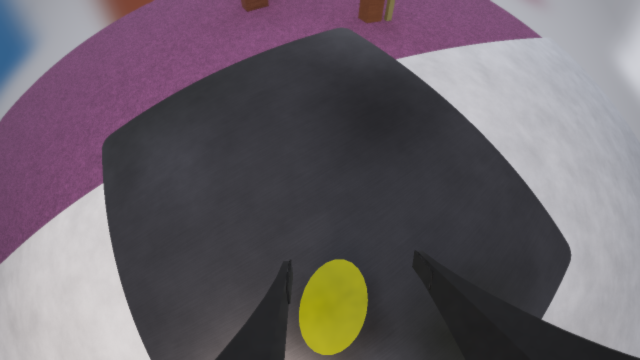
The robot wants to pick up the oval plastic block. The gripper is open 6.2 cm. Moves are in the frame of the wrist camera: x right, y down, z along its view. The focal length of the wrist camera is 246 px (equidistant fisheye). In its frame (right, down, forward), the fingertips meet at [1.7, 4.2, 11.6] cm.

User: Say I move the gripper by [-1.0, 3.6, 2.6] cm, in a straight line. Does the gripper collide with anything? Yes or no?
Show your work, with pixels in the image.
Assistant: Path of the gripper's tip: [355, 264] to [331, 302]
Height above the table: 6.0 cm to 1.9 cm
Nothing is in the way.
Answer: No

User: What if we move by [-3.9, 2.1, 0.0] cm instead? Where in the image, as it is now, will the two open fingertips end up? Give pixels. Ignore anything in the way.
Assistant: [223, 299] and [338, 300]

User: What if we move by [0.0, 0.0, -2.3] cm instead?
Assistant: [286, 287] and [431, 273]
